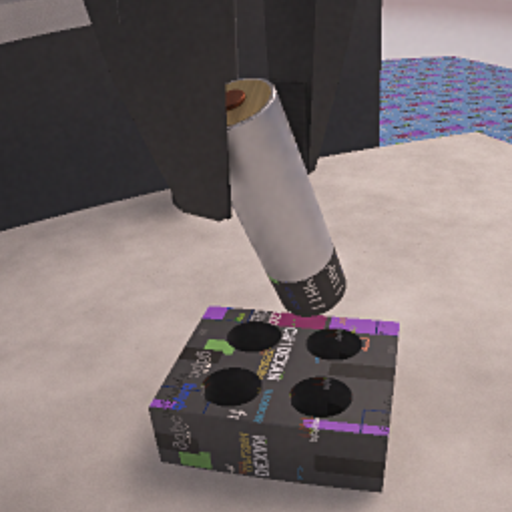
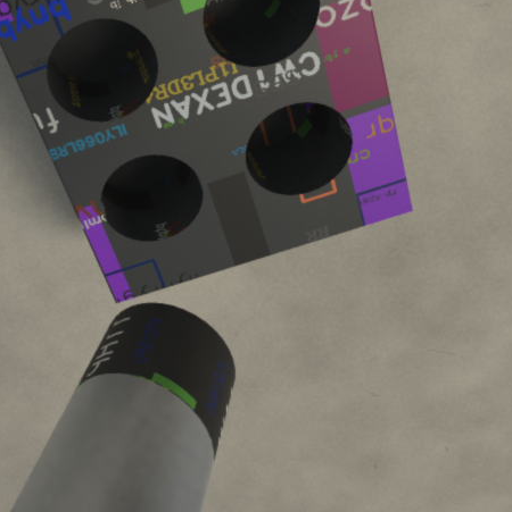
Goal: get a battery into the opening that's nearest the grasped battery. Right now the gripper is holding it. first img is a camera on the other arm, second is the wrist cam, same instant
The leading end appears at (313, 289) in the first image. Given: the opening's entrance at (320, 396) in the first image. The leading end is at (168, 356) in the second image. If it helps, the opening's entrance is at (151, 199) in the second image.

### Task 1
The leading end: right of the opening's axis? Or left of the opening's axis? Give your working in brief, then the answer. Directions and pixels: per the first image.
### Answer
Leading end at (313, 289), opening at (320, 396)
Gap along the axis ≈ 46.2 mm
Pushed straight in, it lands at (314, 404)
Its miss has a component of 6.5 px left
Scale that way ≈ 2.84 px/mm
Offset = 6.5 / 2.84 = 2.3 mm
So: left

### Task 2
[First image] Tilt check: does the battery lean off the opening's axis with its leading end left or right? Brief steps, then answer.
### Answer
Leading end at (313, 289)
50 mm back along its center line: (259, 166)
If it were straight, that would be at (311, 129)
The difference has a component of 49.7 px left
At about 3.86 px/mm, that's 49.7 / 3.86 = 12.9 mm
Its rear end leans asin(12.9 / 50) = 15° that way, so its leading end points right
So: right

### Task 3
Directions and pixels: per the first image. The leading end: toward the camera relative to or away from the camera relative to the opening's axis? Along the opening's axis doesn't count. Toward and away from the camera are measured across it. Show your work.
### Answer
The first image: leading end at (313, 289), opening at (320, 396)
The second image: leading end at (168, 356), opening at (151, 199)
Let g be the gap along the axis, d the offset away from the first image's camera, and s the offset to the right in the first image
s ≈ -2.3 mm
In the first image it looks 32.4 mm out along the axis: 0.76 g + 0.65 d = 32.4
In the second image it looks -4.8 mm across the axis (right is positive): 0.97 d + 0.23 s = -4.8
Solving: g = 46.4 mm, d = -4.4 mm
So: toward

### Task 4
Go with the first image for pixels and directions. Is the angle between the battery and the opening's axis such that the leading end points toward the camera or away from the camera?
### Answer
away
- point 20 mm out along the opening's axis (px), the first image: (320, 350)
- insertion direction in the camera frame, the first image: [0.02, 0.86, 0.51]
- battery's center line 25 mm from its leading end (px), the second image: (120, 481)
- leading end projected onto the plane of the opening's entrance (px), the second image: (129, 200)
